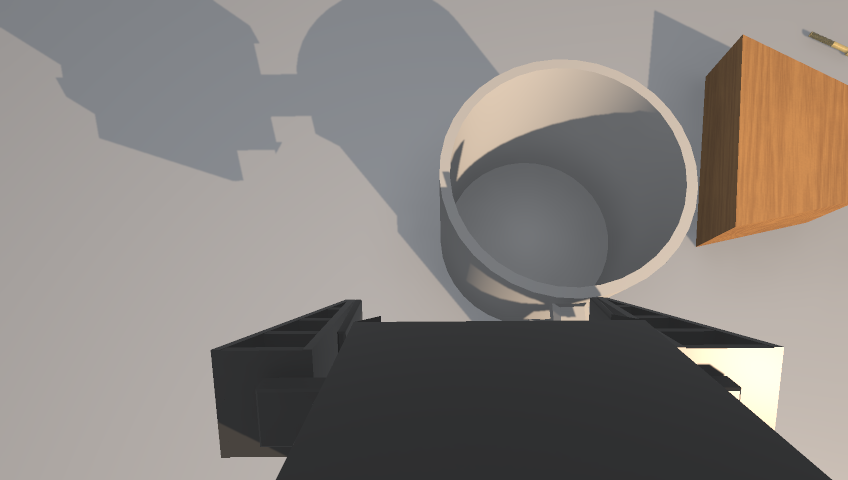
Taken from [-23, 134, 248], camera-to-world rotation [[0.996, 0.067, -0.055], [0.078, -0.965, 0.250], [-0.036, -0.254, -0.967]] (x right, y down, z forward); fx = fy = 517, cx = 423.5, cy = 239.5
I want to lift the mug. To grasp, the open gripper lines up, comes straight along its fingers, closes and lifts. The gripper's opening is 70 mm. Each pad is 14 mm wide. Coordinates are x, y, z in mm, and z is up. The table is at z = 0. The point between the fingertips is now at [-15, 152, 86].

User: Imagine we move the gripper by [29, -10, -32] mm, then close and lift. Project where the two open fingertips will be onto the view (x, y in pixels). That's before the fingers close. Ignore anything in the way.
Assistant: [450, 364] and [644, 363]

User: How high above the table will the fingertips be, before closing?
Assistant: 53 mm

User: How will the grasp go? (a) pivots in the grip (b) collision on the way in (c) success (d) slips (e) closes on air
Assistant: c
